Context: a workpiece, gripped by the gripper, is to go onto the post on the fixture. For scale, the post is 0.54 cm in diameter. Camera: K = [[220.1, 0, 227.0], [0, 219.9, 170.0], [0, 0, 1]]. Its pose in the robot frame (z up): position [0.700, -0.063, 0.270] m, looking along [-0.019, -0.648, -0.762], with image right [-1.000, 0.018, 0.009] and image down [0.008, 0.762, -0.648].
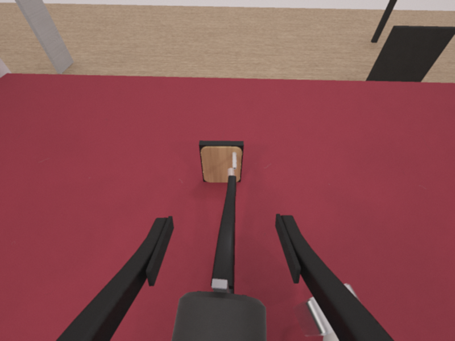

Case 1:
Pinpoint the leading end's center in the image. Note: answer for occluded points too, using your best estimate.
[230, 169]

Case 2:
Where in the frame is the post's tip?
[234, 168]

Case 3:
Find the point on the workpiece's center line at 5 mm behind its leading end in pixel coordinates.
[231, 173]

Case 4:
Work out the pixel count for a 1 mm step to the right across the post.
0.8

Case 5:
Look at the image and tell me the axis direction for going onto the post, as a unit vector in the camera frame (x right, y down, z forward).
[0.00, -0.76, 0.65]

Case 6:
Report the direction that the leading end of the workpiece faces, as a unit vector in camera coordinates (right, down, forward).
[-0.06, -0.81, 0.58]

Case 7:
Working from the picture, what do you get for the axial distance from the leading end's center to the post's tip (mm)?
1.9 mm

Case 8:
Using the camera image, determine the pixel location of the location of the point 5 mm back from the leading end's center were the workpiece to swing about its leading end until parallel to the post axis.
[230, 172]

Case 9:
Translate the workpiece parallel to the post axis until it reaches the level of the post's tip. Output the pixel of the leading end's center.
[230, 168]

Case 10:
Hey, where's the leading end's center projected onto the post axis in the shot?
[234, 169]

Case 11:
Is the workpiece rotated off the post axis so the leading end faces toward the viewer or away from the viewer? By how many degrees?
Hard to tell from this view: probably between 17.0° toward and 32.0° away. I'd look again from closer, or from another side.

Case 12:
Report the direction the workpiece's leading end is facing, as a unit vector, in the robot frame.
[0.04, -1.00, 0.08]

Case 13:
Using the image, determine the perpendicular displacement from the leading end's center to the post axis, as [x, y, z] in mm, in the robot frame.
[-4.8, 0.1, 0.7]

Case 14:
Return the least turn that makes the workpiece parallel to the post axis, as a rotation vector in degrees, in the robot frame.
[5, 0, -4]
